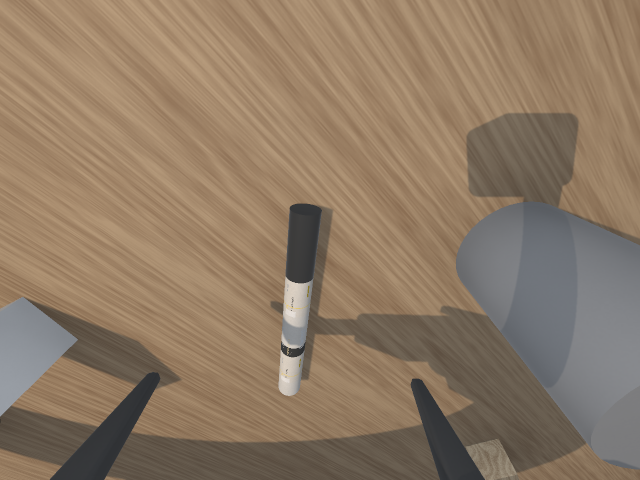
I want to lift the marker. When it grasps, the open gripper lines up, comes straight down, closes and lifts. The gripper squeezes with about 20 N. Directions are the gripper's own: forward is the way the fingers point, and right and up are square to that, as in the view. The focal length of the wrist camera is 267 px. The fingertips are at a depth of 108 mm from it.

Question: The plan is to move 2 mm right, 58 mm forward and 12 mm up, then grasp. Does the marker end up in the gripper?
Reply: Yes

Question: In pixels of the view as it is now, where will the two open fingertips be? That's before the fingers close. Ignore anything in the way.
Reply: [212, 270] and [388, 275]

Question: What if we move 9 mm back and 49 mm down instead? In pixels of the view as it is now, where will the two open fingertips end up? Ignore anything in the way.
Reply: [174, 463] and [396, 467]

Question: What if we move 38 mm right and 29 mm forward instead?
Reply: [267, 324] and [468, 329]

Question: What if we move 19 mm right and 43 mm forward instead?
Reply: [237, 305] and [422, 310]

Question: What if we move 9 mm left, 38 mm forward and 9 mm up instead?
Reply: [177, 296] and [375, 302]

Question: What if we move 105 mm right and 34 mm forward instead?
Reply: [397, 320] and [588, 325]

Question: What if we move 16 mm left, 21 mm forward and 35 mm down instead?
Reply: [166, 382] and [357, 386]
